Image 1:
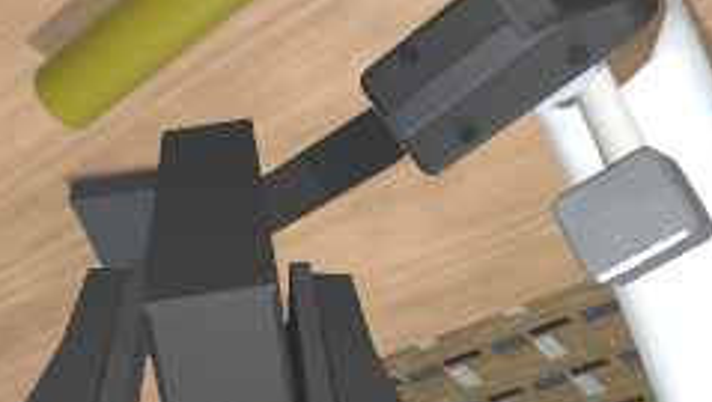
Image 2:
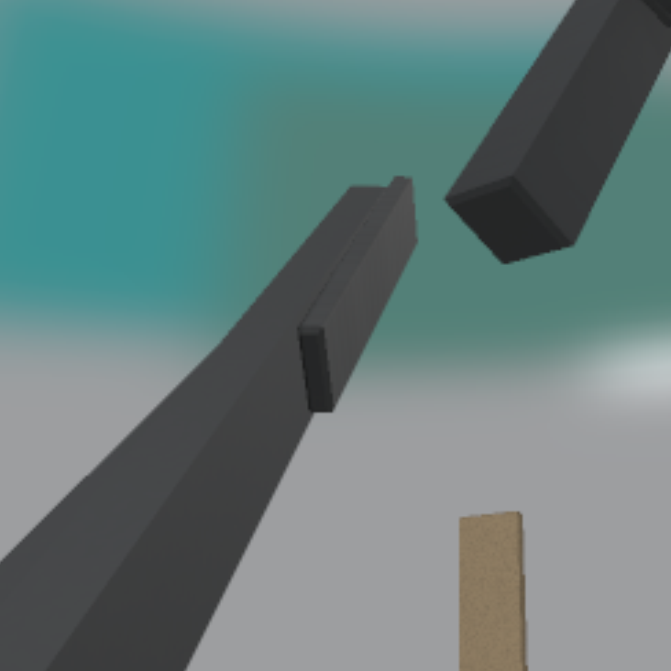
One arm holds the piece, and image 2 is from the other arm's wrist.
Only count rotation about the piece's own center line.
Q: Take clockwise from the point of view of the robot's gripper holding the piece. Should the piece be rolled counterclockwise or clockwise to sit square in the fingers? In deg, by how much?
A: clockwise, 10 degrees
